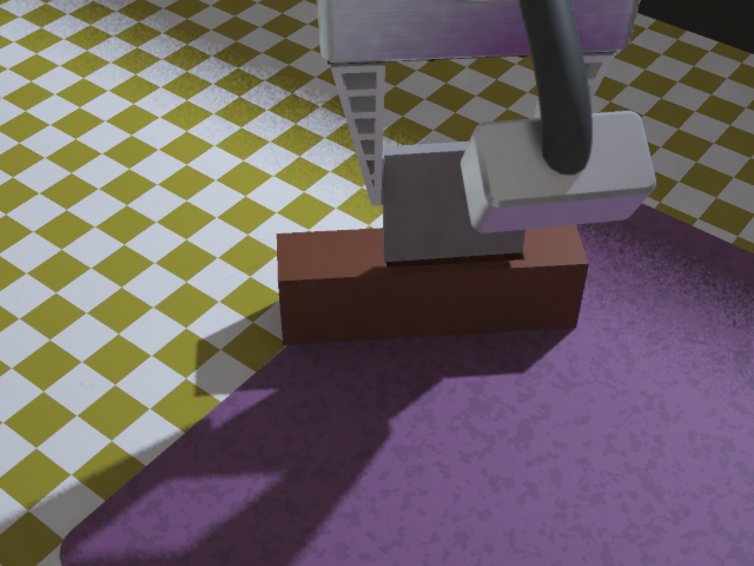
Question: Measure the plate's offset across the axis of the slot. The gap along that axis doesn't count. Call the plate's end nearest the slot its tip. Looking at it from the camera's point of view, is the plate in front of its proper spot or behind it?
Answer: front

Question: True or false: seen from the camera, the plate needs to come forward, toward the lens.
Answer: False

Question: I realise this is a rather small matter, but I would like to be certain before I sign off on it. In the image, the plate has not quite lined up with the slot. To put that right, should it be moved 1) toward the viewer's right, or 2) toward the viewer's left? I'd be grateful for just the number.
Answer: 1

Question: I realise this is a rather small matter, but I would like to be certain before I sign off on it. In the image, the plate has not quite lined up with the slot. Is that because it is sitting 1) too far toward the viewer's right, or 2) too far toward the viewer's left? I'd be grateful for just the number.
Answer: 2

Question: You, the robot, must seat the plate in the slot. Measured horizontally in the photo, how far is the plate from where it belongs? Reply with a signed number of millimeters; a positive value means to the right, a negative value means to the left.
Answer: -0.9 mm
